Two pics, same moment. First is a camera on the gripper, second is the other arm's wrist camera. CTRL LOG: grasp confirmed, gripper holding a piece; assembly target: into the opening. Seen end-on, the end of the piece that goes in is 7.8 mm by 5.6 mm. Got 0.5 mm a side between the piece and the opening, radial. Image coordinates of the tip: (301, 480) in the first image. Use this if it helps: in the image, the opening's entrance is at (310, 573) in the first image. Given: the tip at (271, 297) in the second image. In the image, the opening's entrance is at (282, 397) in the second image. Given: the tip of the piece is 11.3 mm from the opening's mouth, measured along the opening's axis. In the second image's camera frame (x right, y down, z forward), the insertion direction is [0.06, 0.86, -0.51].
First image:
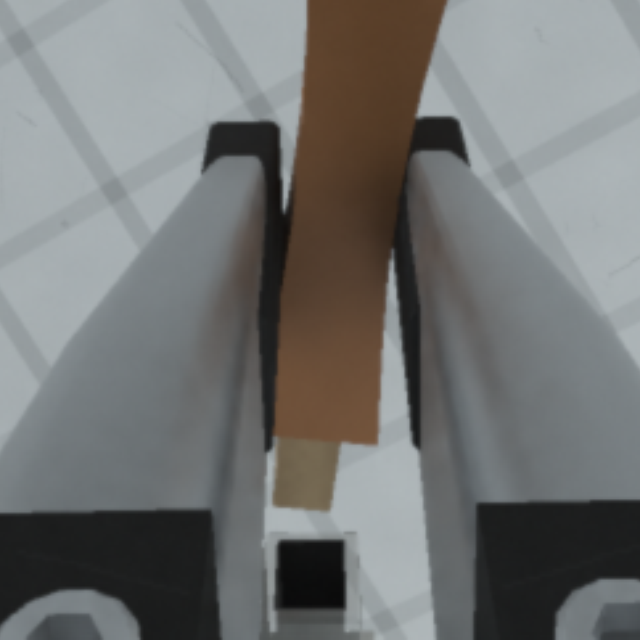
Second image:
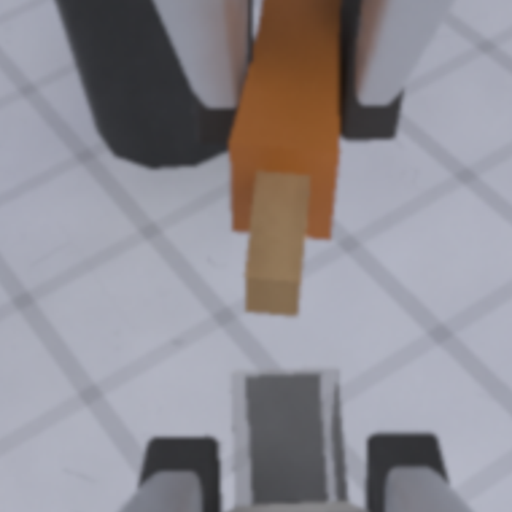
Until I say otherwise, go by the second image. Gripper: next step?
Tilt the piece's tail end 8 deg to the left and 3 deg away from the viewer, pivoting on its tip. Shift the piece 1 mm to the right. Then slide it straight in.
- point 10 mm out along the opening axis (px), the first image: (307, 491)
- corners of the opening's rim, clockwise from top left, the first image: (279, 541), (343, 540), (344, 607), (275, 608)
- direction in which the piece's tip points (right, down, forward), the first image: [-0.11, 0.92, 0.37]
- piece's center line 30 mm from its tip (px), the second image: (296, 62)
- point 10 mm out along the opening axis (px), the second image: (277, 308)
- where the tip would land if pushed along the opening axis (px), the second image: (277, 397)
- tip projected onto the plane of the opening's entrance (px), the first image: (305, 574)
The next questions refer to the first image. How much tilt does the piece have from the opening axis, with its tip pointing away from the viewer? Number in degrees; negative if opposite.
+4
